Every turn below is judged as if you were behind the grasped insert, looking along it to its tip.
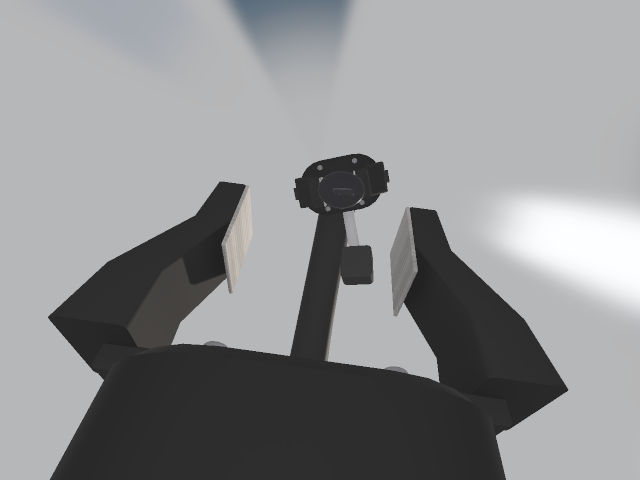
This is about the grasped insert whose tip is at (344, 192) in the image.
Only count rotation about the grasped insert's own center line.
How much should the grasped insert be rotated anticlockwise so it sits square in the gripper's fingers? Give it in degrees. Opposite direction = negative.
-13.5

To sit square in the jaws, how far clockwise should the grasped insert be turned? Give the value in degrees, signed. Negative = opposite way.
13.5
